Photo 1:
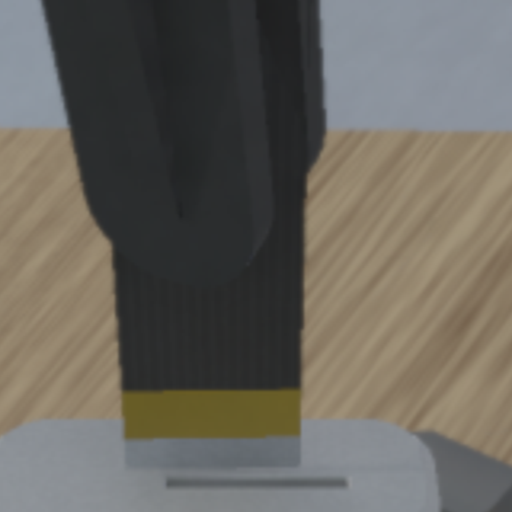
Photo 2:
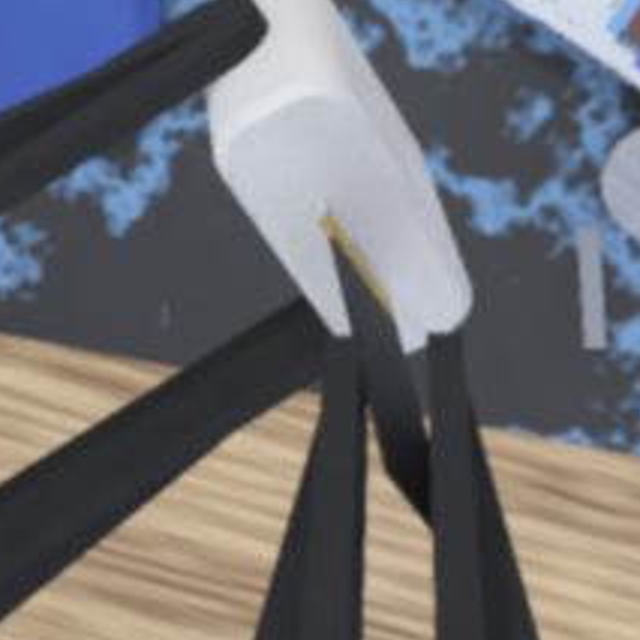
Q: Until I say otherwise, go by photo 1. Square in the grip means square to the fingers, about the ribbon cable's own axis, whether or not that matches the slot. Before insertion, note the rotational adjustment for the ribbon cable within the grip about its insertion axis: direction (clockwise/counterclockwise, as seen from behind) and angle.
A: Clockwise, 26°

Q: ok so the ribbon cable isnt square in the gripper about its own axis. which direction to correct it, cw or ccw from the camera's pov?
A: cw

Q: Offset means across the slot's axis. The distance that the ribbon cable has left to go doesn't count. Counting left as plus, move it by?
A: -4.6 mm

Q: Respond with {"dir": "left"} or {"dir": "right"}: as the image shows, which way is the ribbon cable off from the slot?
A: {"dir": "left"}

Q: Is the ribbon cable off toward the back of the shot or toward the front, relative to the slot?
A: Toward the back

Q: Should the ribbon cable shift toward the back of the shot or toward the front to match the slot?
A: Toward the front

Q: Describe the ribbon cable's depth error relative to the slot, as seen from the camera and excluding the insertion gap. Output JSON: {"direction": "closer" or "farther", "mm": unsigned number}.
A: {"direction": "farther", "mm": 1.6}
